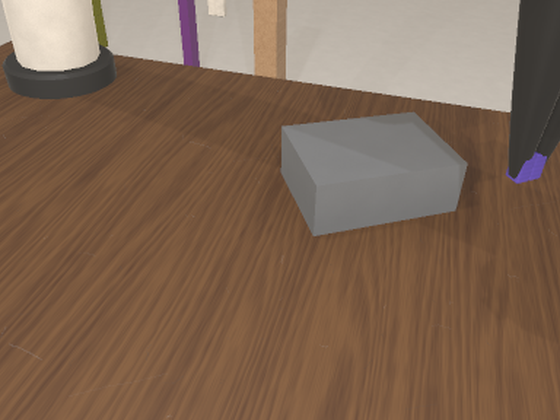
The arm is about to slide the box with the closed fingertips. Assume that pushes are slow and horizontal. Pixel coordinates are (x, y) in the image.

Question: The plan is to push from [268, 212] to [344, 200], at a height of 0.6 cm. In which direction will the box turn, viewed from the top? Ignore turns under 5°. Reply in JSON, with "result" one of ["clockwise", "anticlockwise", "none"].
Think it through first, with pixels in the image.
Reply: In the image, it goes mostly right.
The center of mass is at [368, 168]. Projected to the push's height, it's at [366, 183].
The push's line passes below the center of mass.
Pushing right, below the center of mass, turns it counterclockwise.
Answer: {"result": "anticlockwise"}
